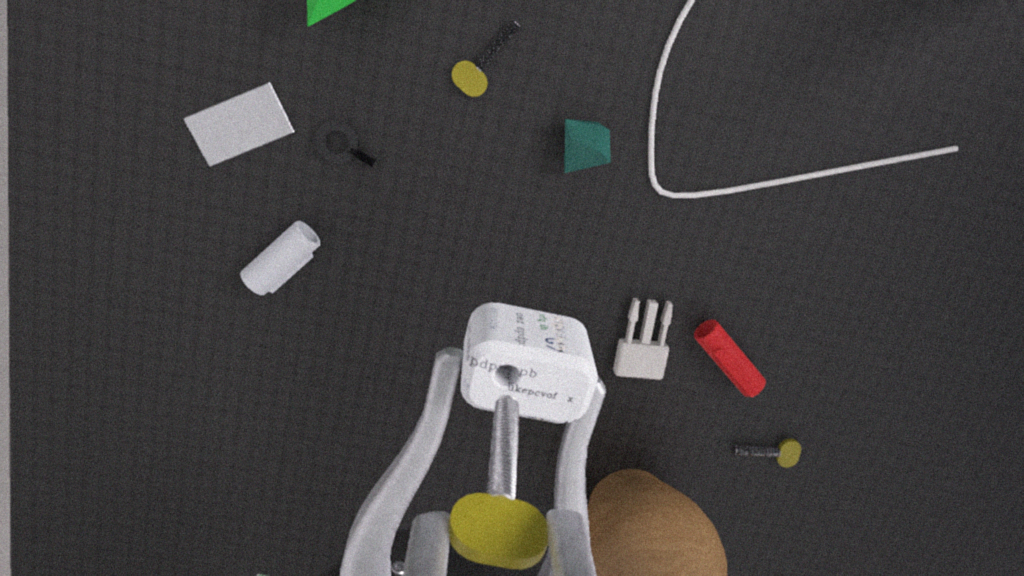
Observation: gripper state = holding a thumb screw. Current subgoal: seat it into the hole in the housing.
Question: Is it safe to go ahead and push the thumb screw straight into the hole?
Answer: No. Swing the thumb screw's tail end 4.0 deg to the right and 7.3 deg nearer to the camera, pivoting on its leading end. Shift the thumb screw 1.2 mm further from the camera. Then slide it straight in.
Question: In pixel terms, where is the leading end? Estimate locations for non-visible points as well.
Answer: [507, 403]
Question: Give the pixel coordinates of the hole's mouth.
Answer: [506, 376]
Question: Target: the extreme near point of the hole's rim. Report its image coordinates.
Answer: [506, 365]
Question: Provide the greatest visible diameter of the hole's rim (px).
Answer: 26 px
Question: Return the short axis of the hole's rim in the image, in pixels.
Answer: 22 px
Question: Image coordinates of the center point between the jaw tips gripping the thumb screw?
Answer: [498, 520]
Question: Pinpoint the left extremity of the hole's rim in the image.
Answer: [493, 376]
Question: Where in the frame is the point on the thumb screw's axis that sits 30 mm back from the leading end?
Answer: [498, 527]
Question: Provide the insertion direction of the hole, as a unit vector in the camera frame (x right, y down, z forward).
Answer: [-0.03, -0.43, 0.90]
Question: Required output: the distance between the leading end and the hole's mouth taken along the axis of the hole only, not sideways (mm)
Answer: 12.0 mm
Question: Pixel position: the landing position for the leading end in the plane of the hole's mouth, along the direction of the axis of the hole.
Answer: [506, 371]
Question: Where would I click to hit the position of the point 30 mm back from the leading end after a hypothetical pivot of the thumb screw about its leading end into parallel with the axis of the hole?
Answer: [511, 510]
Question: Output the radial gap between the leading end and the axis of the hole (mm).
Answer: 1.2 mm
